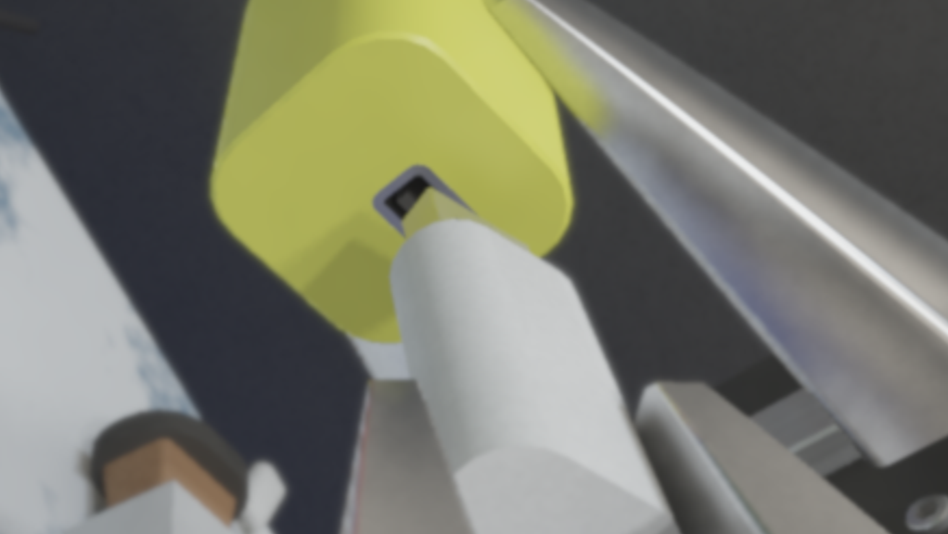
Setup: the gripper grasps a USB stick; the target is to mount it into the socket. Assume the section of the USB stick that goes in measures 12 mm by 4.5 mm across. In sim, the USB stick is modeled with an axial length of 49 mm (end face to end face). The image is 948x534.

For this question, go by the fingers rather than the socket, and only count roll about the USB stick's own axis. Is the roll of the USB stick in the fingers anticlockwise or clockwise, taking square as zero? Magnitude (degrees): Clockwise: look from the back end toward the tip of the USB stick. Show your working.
Across its tip, its midline runs from (449, 251) to (479, 216)
Square in the fingers, that would run from (460, 254) to (468, 212)
So it's rolled about 30° clockwise
=> 30° clockwise
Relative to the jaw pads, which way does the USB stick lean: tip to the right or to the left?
Right
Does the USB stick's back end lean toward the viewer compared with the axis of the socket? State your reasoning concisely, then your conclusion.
Tip at (464, 234)
30 mm back along its center line: (515, 393)
If it were straight, that would be at (477, 424)
The difference has a component of 27.0 px toward the viewer
At about 9.65 px/mm, that's 27.0 / 9.65 = 2.8 mm
Its back end leans asin(2.8 / 30) = 5° that way, so its tip points away from the viewer
=> Yes
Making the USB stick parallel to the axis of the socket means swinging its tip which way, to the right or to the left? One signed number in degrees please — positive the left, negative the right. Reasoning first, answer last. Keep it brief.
Tip at (464, 234)
30 mm back along its center line: (515, 393)
If it were straight, that would be at (477, 424)
The difference has a component of 39.0 px to the right
At about 12.94 px/mm, that's 39.0 / 12.94 = 3.0 mm
Its back end leans asin(3.0 / 30) = 6° that way, so its tip points to the left
=> -6
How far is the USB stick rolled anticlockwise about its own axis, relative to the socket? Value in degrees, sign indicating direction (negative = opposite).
12
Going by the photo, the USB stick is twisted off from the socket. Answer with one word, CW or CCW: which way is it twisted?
CCW
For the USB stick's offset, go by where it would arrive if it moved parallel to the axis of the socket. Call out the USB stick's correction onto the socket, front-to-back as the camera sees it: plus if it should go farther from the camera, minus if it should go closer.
+2.2 mm
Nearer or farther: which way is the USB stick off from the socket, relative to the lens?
Nearer
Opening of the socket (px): (439, 225)
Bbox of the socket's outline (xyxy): [381, 172, 498, 276]
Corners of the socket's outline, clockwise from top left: (381, 201), (418, 172), (498, 249), (460, 276)
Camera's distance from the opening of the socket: 14.9 cm
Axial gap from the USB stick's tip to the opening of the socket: 5.8 mm
